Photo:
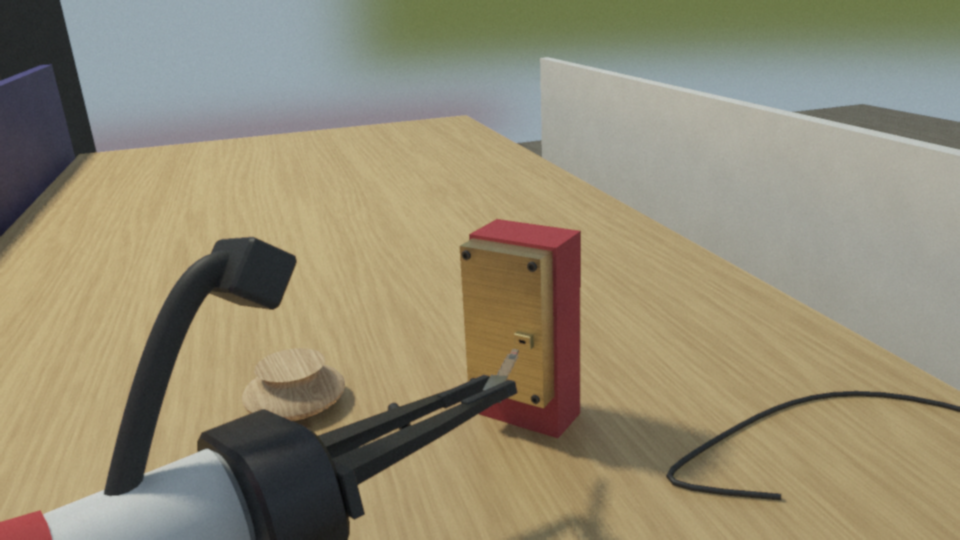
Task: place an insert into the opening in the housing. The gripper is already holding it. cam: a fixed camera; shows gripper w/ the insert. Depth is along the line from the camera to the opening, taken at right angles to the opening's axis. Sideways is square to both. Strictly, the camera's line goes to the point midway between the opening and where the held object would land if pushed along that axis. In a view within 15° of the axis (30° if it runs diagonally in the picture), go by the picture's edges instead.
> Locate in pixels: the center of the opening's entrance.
(522, 341)
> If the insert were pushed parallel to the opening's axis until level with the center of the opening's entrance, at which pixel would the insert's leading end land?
(524, 342)
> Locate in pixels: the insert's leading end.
(515, 350)
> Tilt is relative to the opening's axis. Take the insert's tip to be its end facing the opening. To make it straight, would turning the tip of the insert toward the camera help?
Yes
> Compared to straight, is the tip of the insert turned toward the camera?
No
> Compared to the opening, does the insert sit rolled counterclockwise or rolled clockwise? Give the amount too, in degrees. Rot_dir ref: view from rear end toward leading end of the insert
Hard to tell from this view: probably between 16° clockwise and 29° counterclockwise. I'd look again from closer, or from another side.
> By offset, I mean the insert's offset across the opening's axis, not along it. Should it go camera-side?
No.
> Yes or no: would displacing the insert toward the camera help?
No
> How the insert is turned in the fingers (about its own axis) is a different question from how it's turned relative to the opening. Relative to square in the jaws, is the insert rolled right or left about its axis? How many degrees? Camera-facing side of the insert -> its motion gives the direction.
Can't tell exactly from this view: somewhere between 3° left and 41° right. A closer look or another angle would help.
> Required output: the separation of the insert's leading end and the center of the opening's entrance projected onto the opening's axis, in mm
11.9
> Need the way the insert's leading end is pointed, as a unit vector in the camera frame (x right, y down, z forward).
[0.28, -0.37, 0.89]
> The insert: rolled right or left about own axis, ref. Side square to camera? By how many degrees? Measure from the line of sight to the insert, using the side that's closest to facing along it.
Hard to tell from this view: probably between 33° left and 11° right. A closer look or another angle would help.
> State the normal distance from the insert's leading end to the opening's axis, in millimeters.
1.9
